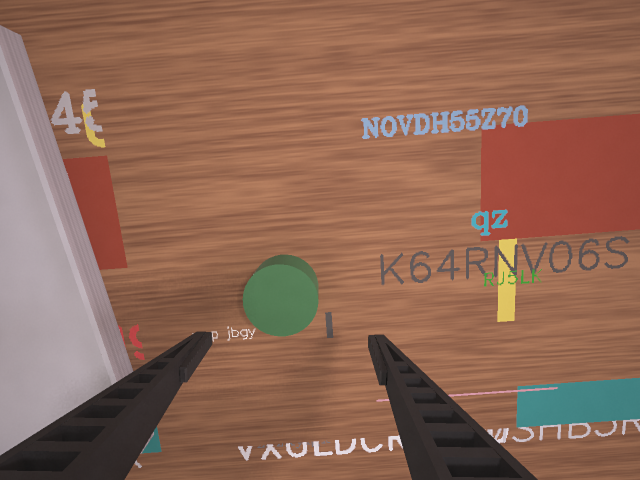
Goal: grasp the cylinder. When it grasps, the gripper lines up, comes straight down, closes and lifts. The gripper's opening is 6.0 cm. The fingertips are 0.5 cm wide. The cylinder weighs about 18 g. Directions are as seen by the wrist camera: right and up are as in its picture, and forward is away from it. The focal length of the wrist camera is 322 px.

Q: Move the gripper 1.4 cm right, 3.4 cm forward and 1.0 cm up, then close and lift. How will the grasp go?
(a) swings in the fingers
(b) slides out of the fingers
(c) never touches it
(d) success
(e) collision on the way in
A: e
